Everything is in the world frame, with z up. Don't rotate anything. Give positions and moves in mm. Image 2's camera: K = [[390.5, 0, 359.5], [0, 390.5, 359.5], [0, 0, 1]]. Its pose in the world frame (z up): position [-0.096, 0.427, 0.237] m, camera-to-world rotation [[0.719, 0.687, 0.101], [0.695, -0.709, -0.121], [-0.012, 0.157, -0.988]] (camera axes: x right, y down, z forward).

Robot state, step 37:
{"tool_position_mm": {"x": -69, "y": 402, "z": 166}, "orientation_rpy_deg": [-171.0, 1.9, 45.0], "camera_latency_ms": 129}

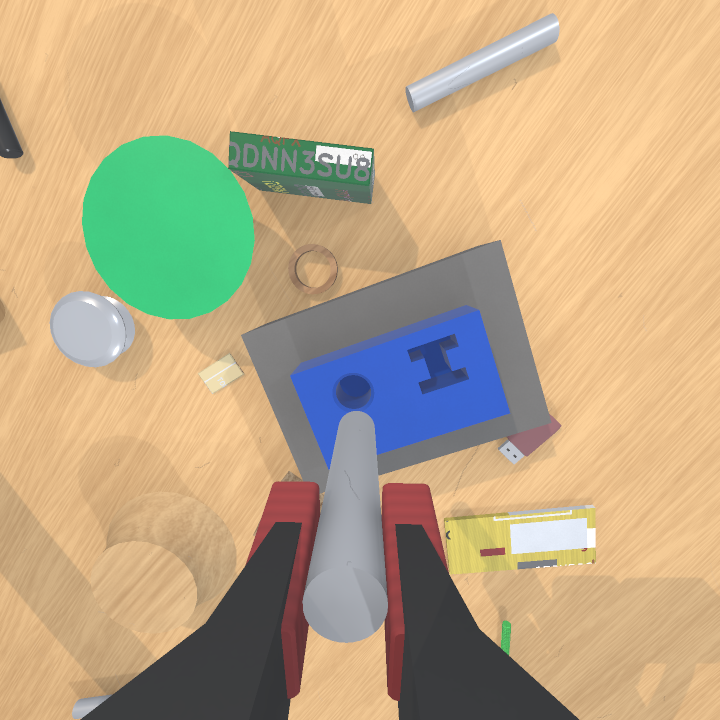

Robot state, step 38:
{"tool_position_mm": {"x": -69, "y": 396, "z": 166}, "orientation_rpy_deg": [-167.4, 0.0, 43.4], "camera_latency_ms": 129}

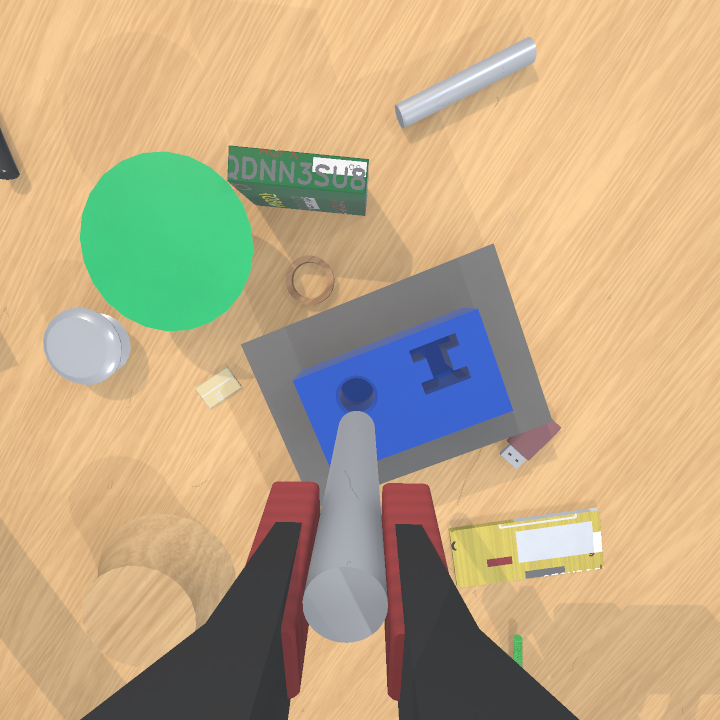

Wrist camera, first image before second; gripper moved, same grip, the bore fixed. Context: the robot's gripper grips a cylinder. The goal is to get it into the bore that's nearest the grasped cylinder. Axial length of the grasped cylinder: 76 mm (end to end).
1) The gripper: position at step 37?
{"x": -69, "y": 402, "z": 166}
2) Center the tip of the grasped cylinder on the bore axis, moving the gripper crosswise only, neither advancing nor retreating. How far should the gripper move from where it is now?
{"x": -1, "y": -1, "z": 0}
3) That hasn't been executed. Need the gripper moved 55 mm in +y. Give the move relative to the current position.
{"x": 0, "y": 55, "z": 0}
